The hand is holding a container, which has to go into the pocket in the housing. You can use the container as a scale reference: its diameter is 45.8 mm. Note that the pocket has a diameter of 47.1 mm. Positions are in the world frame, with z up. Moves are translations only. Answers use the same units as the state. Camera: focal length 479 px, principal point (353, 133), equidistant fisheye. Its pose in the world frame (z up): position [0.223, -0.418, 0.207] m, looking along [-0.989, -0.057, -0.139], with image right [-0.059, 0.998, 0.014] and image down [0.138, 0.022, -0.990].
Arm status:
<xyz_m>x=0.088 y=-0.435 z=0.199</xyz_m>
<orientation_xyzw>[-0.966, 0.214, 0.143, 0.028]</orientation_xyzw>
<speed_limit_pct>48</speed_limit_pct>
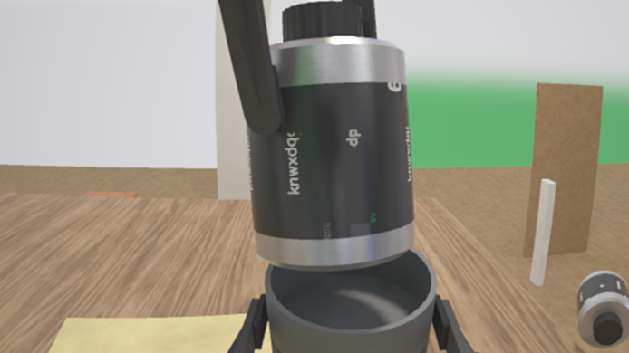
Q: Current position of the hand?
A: x=0.088 y=-0.435 z=0.199
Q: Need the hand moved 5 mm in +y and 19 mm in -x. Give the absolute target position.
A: x=0.069 y=-0.430 z=0.199
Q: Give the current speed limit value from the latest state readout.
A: 48%
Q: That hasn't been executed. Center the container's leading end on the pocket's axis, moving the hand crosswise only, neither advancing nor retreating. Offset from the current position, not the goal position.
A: x=0.002 y=0.005 z=0.000
